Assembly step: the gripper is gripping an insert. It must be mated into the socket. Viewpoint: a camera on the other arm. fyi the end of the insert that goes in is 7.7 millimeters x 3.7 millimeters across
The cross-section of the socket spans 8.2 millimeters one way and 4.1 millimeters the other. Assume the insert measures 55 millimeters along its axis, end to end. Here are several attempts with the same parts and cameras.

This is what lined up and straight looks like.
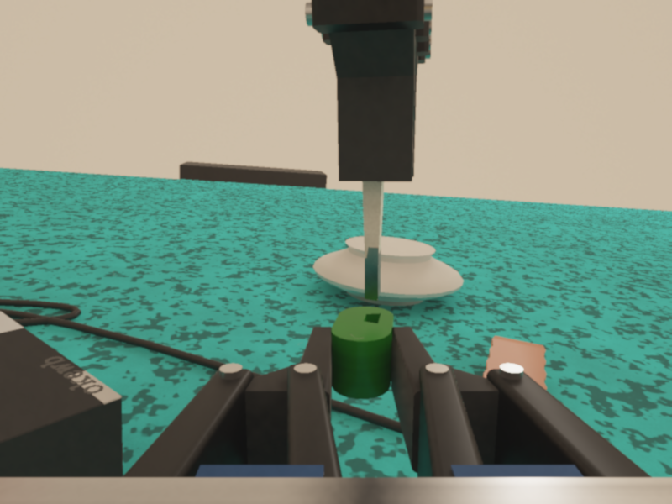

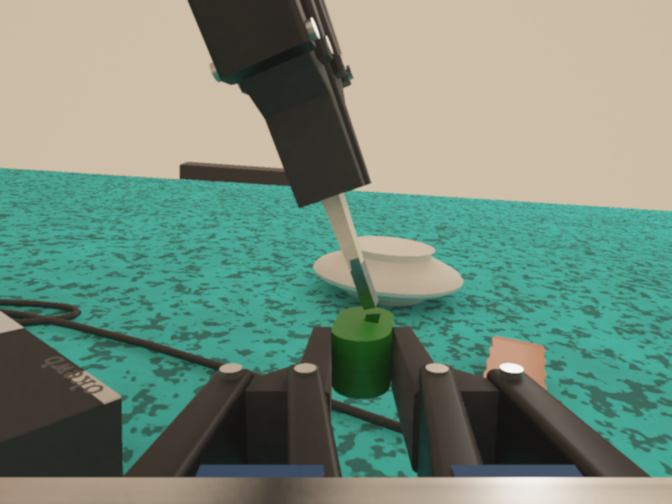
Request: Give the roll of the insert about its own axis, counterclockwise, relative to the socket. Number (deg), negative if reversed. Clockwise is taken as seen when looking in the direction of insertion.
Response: 0
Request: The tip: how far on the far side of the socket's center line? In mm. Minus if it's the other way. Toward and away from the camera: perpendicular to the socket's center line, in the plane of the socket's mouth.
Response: 1.8
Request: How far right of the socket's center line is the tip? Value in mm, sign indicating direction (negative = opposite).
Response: -0.3
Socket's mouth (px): (372, 318)
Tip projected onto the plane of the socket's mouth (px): (371, 315)

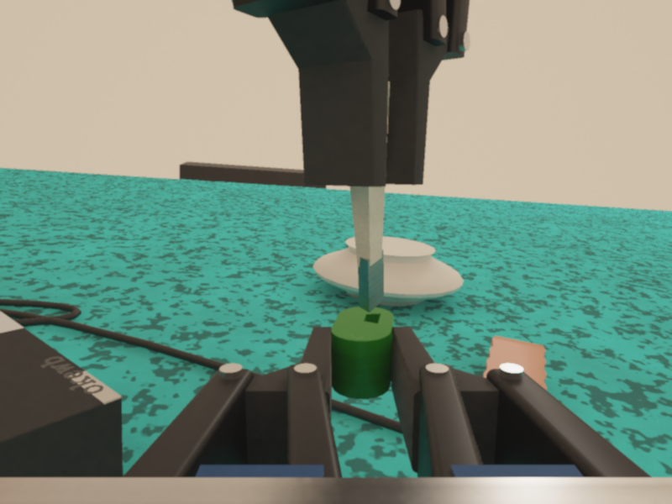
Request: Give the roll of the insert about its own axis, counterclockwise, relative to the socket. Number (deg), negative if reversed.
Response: -24
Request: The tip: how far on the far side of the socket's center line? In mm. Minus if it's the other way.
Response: -8.4
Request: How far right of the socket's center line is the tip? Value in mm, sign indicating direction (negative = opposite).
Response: -0.5
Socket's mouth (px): (372, 318)
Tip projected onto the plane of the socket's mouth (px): (370, 329)

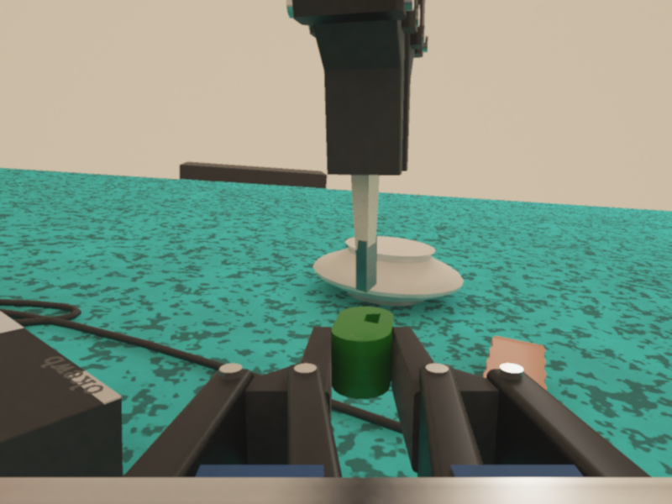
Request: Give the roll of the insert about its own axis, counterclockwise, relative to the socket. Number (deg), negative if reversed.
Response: -16
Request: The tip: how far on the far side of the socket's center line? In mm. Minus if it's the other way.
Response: 2.8
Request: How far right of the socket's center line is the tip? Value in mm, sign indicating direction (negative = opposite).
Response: -1.9
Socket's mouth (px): (372, 318)
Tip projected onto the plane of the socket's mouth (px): (365, 314)

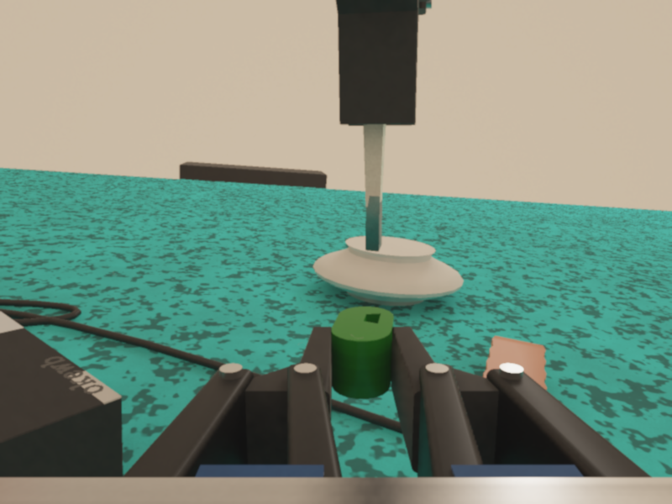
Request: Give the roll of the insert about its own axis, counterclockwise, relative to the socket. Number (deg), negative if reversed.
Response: 0
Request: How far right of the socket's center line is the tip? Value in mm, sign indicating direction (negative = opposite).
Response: 0.1
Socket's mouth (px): (372, 318)
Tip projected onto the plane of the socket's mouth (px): (372, 318)

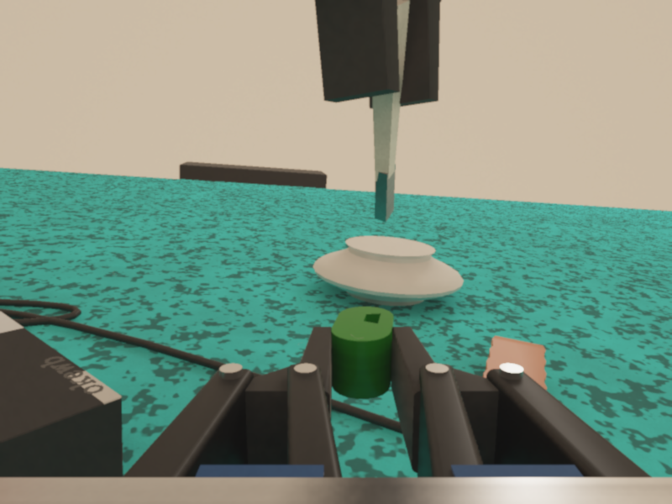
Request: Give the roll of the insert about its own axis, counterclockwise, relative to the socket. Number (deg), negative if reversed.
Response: -12
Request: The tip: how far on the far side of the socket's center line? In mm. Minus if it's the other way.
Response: 10.0
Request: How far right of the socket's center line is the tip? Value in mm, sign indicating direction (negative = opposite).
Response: 2.9
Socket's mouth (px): (372, 318)
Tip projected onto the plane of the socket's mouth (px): (382, 306)

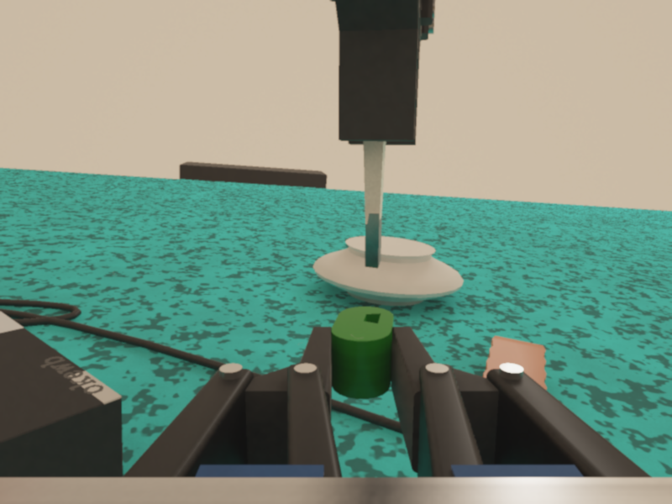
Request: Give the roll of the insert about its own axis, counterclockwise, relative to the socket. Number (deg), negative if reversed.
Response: 0
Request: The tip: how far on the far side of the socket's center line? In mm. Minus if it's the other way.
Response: 0.0
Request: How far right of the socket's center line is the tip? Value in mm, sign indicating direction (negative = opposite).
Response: 0.0
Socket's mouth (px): (372, 318)
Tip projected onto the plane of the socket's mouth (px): (372, 318)
